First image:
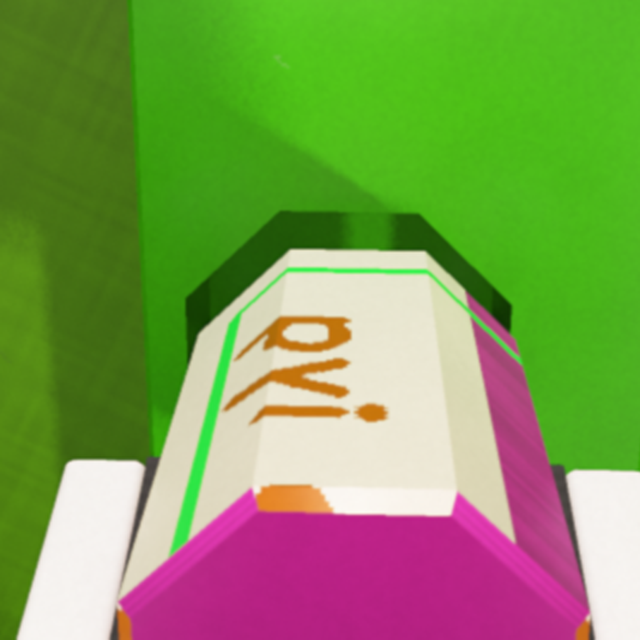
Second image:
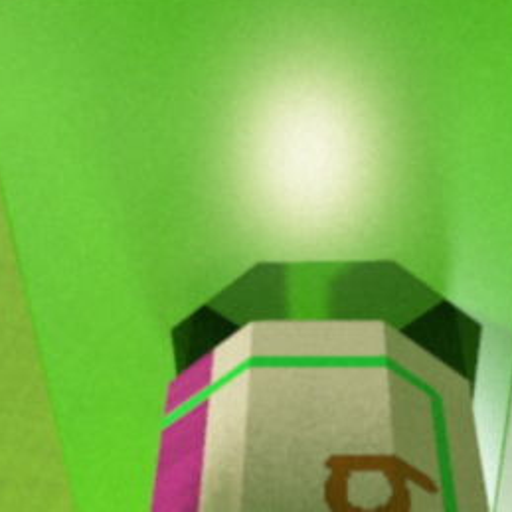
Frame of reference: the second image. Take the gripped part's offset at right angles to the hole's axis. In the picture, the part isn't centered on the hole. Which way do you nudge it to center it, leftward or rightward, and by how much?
Rightward, 1.1 mm
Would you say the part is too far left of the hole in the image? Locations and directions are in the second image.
Yes
